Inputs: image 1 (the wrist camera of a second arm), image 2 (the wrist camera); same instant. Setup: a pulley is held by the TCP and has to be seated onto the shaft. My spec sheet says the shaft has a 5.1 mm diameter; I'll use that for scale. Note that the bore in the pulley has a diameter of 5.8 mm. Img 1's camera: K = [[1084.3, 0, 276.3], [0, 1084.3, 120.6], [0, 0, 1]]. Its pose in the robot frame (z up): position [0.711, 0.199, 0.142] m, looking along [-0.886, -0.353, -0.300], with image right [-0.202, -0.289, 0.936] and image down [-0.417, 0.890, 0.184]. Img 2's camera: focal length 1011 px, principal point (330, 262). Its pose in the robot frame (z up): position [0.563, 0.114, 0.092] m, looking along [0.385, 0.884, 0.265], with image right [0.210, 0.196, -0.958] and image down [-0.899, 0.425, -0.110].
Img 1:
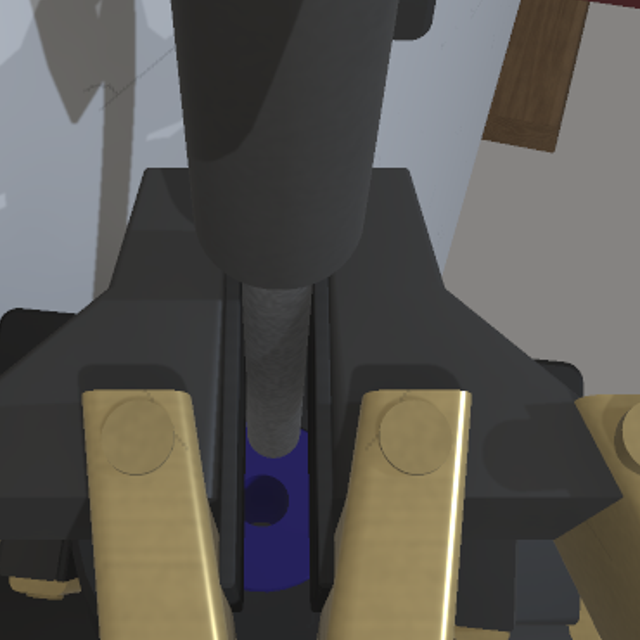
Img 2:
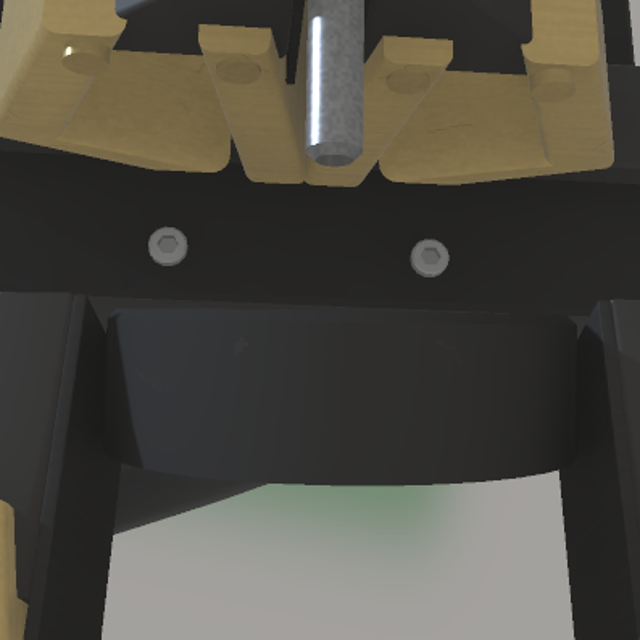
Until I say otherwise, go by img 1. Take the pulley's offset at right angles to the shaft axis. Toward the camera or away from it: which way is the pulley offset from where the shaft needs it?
Toward

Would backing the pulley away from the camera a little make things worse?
No

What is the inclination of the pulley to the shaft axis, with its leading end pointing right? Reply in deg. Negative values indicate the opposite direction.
1

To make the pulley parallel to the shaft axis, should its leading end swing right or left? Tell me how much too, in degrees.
left, 1°

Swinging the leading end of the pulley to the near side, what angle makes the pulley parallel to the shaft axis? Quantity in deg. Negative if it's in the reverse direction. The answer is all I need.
10

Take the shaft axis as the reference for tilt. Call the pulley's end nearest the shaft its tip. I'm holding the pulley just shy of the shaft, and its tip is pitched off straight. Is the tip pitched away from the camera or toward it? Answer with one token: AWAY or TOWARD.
AWAY

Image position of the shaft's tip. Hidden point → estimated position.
(273, 434)

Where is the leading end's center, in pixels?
(262, 500)

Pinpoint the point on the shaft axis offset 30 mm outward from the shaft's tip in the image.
(271, 516)

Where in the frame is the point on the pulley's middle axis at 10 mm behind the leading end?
(260, 539)

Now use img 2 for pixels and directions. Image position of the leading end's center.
(341, 312)

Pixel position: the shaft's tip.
(334, 160)

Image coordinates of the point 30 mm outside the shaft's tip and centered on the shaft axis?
(329, 511)

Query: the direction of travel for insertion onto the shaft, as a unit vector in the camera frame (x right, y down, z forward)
[0.01, -0.98, 0.22]

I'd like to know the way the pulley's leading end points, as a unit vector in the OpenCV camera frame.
[0.01, -1.00, 0.05]

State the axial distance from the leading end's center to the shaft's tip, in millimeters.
13.0 mm

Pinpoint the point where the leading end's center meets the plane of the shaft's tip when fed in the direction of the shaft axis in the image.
(343, 170)

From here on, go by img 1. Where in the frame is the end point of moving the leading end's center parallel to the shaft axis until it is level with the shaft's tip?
(262, 462)

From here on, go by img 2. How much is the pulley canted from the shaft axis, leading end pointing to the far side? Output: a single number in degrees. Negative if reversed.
-10

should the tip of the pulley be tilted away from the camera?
yes

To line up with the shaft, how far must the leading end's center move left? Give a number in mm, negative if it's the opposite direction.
0.8
